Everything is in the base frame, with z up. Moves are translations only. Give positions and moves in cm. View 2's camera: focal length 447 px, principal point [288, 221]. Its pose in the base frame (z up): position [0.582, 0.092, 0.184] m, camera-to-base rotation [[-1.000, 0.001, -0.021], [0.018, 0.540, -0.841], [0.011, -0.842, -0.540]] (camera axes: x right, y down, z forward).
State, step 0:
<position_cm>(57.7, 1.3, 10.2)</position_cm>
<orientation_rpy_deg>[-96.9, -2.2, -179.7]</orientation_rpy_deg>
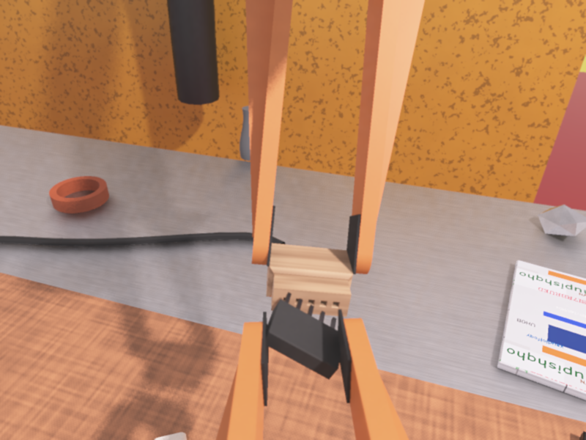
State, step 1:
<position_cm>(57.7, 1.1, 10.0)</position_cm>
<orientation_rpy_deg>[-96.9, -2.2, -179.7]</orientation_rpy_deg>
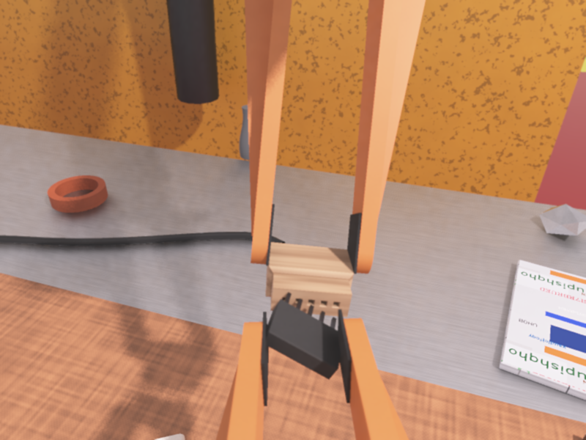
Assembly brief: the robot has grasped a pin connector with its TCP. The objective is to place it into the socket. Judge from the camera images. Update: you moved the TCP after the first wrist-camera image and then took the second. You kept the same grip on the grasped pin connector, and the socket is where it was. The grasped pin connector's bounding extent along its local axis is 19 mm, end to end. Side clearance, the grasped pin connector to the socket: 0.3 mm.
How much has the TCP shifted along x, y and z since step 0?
(0.0, -0.2, -0.2)
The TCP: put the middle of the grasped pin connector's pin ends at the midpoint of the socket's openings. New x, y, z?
(57.7, 0.9, 10.0)
